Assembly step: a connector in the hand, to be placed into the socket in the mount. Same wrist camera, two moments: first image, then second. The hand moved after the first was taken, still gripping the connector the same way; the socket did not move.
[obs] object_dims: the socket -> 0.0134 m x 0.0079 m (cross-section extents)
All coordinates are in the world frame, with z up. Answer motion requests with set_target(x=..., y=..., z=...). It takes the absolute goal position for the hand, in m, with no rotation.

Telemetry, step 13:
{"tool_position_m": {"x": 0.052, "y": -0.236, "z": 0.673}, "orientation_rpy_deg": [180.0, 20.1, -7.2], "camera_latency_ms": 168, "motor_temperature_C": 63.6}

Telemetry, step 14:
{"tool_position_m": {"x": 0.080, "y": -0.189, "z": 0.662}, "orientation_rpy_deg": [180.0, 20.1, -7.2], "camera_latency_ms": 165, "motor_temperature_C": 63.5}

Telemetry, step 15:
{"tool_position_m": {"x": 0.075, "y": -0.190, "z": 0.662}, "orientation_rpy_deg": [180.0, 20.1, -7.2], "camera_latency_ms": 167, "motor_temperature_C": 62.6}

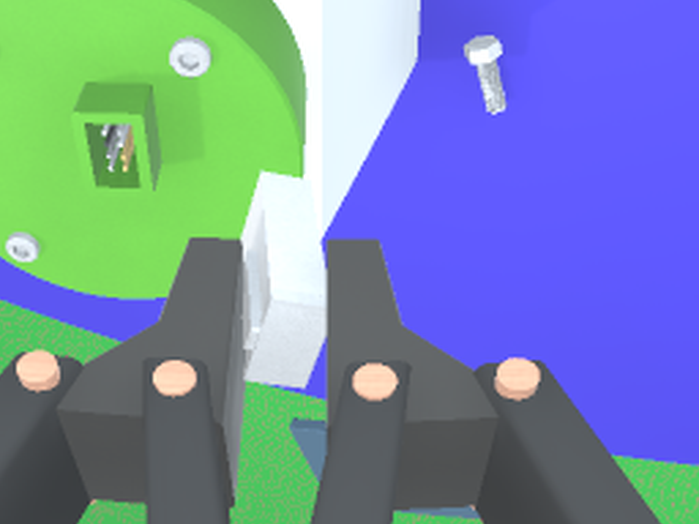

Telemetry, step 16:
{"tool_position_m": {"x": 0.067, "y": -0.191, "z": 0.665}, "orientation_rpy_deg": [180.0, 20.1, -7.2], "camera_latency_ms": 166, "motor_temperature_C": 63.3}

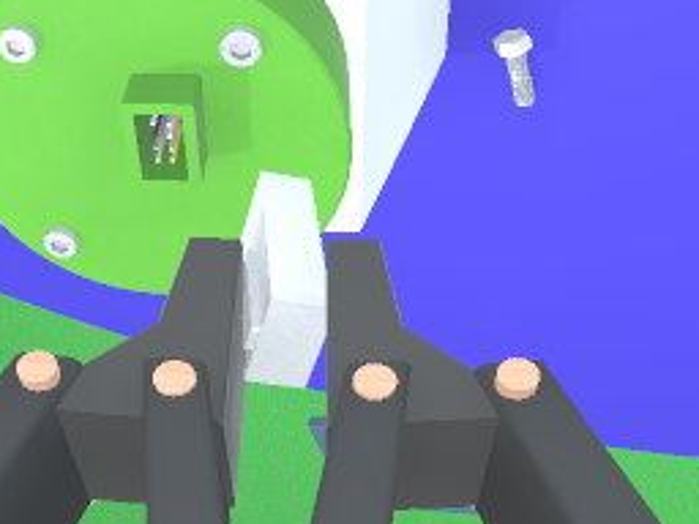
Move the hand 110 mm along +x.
set_target(x=0.177, y=-0.191, z=0.665)
